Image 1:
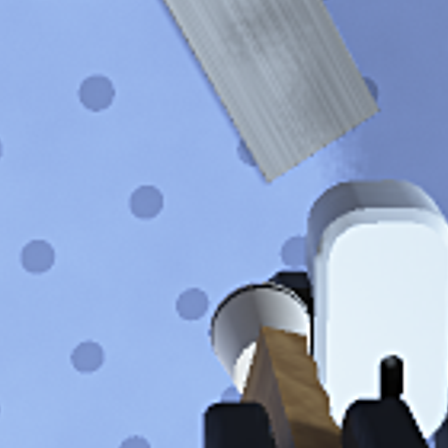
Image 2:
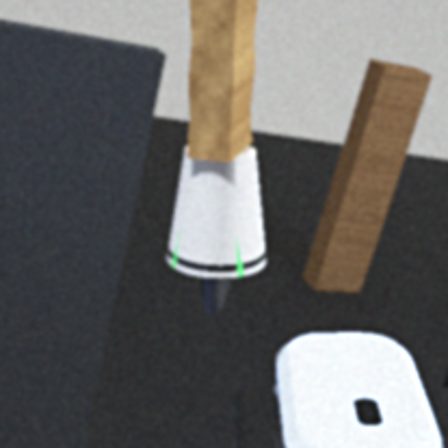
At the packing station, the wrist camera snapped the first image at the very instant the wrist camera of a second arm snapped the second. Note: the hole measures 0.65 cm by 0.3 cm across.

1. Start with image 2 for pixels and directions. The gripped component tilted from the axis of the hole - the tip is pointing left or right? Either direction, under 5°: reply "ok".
ok
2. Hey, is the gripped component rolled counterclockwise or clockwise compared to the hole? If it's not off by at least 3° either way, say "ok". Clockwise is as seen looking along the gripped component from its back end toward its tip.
clockwise
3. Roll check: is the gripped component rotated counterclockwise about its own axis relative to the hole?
no
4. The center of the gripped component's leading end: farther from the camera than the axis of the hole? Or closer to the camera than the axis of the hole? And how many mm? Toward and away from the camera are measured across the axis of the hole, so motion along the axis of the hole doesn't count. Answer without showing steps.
farther, 10.7 mm
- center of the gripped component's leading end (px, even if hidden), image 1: [254, 312]
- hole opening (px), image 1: [391, 379]
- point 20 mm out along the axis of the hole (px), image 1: [415, 445]
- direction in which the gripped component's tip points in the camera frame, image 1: [0.00, -0.36, 0.93]
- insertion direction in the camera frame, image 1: [0.05, -0.36, 0.93]
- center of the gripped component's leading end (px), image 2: [214, 309]
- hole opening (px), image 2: [367, 411]
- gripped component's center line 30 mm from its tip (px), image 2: [223, 55]
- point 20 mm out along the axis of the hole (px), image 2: [378, 246]
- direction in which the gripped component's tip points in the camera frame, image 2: [-0.04, 0.90, 0.44]
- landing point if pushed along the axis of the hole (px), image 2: [215, 364]
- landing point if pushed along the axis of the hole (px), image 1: [252, 292]
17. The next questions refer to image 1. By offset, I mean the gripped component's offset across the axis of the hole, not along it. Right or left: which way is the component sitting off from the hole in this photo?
left
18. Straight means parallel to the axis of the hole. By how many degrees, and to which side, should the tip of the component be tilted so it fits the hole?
3° to the right
